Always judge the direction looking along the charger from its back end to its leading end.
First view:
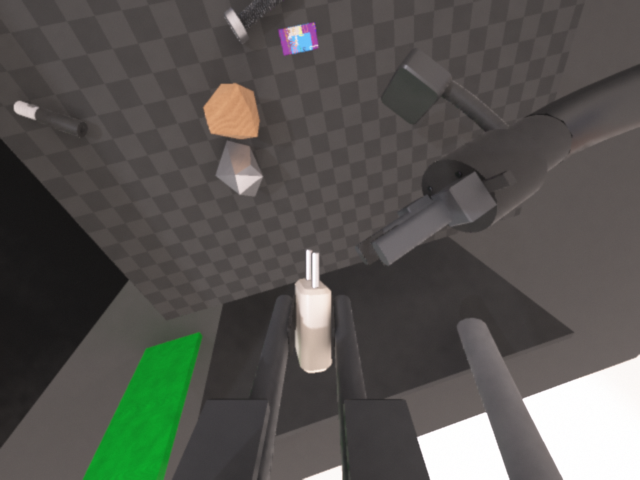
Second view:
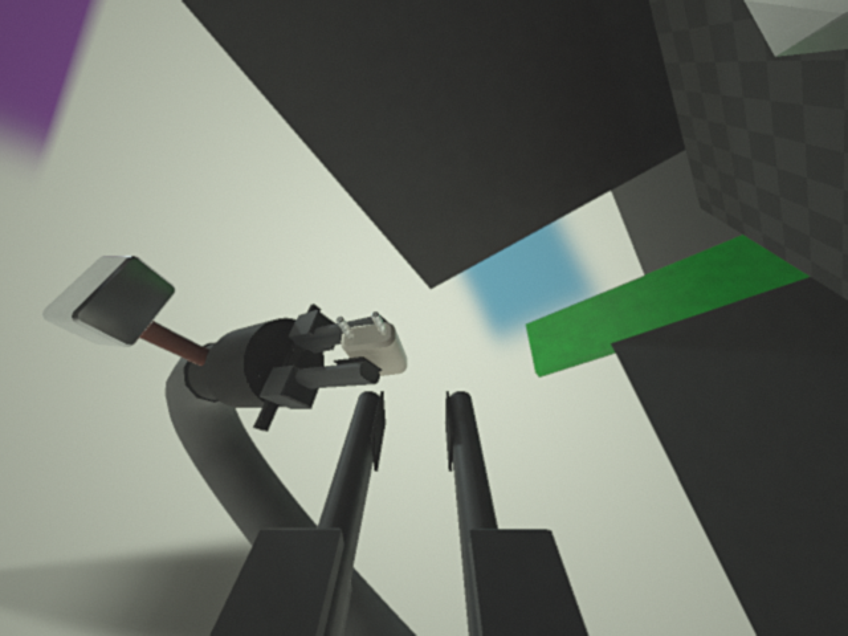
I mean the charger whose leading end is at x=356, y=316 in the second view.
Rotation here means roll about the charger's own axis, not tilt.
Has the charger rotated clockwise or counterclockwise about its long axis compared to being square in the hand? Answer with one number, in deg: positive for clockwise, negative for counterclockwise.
14
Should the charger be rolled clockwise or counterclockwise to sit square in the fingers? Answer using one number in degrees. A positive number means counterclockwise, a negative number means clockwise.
14
